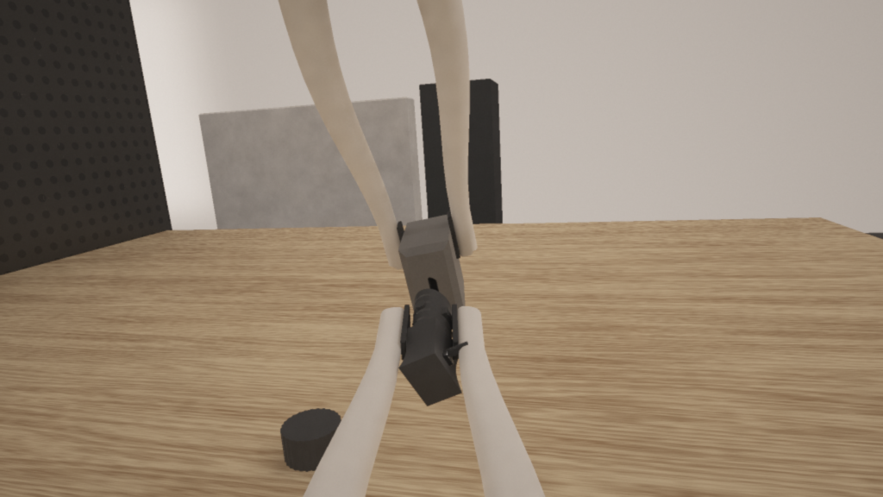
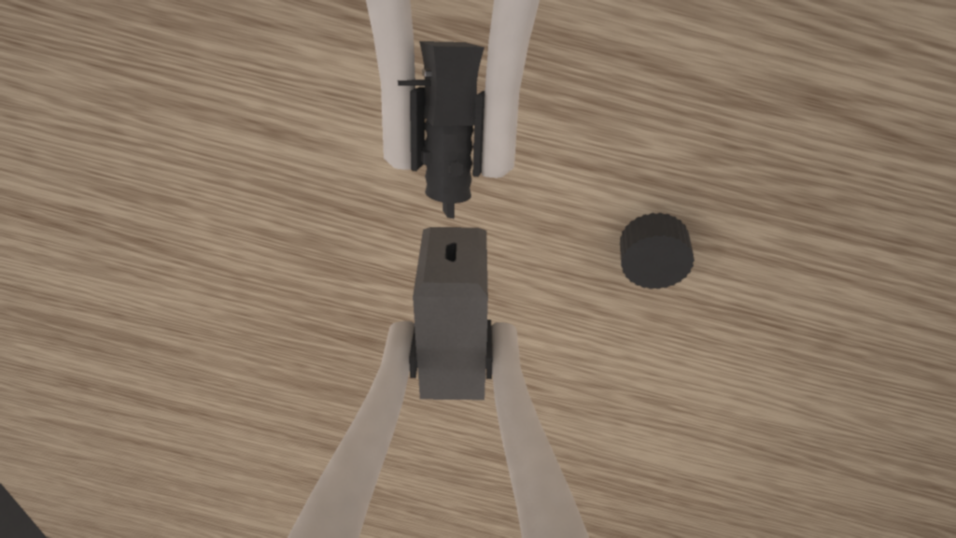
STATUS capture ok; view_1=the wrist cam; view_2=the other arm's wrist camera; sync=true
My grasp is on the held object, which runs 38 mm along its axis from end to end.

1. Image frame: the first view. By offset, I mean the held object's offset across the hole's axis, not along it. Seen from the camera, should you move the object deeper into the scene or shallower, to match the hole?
Deeper
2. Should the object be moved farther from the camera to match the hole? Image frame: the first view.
Yes
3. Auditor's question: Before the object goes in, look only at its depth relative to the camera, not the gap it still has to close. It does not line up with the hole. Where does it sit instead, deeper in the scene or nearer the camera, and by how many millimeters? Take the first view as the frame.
Nearer the camera, 1.6 mm
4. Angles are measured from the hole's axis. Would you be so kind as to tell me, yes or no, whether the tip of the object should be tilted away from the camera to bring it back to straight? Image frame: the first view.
Yes
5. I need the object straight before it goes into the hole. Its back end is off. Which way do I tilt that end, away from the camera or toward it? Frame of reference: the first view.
Toward the camera.
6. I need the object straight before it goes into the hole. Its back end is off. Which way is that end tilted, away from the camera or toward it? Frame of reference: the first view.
Away from the camera.
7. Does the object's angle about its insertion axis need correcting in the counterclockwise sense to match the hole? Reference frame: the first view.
No.
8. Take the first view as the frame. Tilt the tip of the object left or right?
Right
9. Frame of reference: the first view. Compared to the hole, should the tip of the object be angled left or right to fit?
Right.
